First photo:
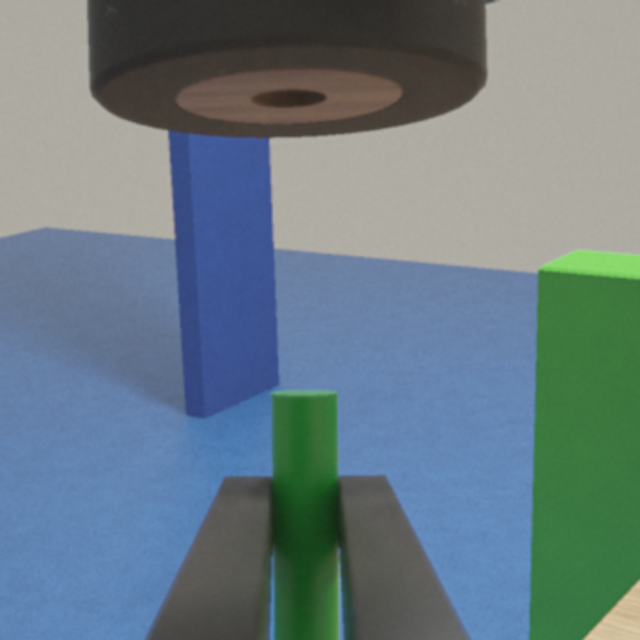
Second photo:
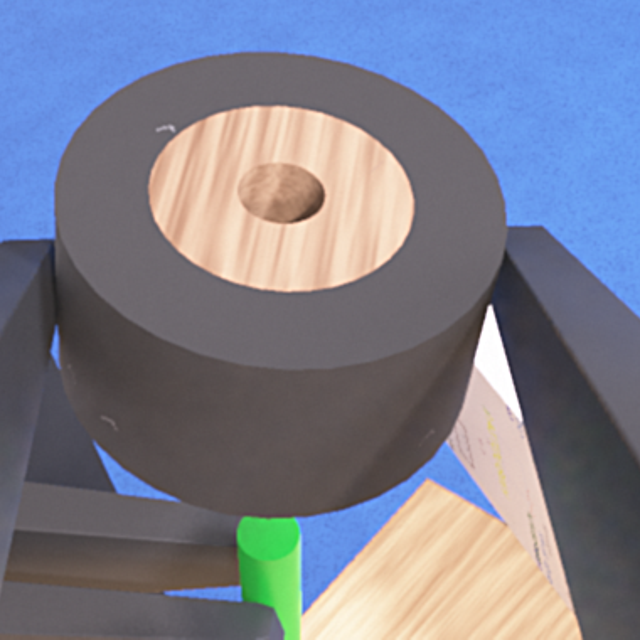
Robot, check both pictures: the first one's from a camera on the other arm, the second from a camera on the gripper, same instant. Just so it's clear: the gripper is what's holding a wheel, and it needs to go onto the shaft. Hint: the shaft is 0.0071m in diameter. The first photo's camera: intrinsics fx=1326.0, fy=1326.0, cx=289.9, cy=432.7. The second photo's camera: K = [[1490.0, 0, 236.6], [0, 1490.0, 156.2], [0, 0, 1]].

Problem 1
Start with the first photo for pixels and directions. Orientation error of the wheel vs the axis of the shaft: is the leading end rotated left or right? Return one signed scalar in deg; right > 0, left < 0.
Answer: 1

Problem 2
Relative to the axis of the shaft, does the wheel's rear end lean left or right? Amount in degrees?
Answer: left, 1°

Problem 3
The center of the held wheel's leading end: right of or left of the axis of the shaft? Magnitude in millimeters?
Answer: left, 1 mm

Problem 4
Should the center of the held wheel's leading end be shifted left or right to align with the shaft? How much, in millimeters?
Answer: right, 1 mm

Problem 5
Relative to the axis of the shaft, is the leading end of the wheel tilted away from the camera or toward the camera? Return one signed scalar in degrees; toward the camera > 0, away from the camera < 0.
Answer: 6

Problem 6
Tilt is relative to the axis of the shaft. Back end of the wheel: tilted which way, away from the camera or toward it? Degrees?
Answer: Away from the camera, 6°

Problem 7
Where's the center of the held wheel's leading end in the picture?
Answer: (288, 98)

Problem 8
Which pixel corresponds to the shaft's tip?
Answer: (304, 392)

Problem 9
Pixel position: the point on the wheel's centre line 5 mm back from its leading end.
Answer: (287, 49)

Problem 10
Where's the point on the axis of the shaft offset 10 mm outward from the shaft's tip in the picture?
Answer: (303, 297)

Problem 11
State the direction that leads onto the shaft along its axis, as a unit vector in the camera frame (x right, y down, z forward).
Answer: [0.01, 0.99, 0.11]

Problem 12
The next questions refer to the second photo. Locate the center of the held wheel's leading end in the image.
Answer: (263, 349)

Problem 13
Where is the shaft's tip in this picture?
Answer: (268, 533)

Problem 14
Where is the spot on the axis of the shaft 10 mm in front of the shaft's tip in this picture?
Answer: (266, 480)

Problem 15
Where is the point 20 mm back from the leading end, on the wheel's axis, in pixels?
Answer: (280, 204)

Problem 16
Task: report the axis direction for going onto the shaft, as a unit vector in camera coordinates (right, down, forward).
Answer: [0.04, 0.74, 0.68]

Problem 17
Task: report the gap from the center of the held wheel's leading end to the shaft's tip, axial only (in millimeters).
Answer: 30 mm

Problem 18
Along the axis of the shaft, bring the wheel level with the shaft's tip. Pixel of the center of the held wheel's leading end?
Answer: (269, 523)

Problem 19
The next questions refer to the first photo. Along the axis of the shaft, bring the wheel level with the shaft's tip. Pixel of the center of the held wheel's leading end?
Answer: (291, 392)

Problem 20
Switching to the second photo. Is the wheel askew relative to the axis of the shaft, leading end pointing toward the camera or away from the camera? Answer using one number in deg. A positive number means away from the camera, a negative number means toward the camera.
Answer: 0

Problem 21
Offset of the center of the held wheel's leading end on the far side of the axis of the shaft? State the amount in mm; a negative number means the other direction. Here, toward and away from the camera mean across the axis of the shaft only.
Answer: 1
